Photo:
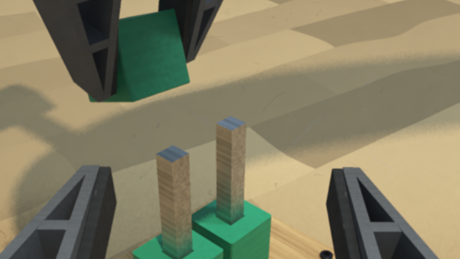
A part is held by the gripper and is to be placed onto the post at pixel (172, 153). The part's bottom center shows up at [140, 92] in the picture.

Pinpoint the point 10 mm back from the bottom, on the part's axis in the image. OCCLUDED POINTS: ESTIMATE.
[130, 55]

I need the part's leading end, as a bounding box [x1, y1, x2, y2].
[88, 82, 192, 102]

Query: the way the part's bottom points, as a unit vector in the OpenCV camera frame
[0.19, 0.93, 0.31]

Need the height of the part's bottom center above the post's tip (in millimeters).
14.1 mm

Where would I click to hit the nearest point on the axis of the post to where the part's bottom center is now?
[169, 106]

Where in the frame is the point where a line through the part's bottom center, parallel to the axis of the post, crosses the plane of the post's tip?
[144, 138]

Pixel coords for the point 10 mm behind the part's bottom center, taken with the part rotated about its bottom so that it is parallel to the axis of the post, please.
[137, 57]

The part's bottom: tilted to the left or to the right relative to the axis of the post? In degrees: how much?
Right, 9 degrees

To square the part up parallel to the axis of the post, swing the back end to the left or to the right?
Right

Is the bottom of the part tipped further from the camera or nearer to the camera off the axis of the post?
Nearer

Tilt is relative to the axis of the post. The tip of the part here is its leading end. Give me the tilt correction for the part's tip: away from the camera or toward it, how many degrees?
Away from the camera, 17°

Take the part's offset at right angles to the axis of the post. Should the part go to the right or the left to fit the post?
It should go to the right.

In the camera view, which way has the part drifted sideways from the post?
To the left

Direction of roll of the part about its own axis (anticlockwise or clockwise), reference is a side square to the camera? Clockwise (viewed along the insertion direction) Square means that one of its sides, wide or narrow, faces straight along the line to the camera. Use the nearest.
Anticlockwise

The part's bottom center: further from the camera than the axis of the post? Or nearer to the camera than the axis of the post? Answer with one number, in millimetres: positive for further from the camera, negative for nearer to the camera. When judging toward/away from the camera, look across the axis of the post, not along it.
+9.0
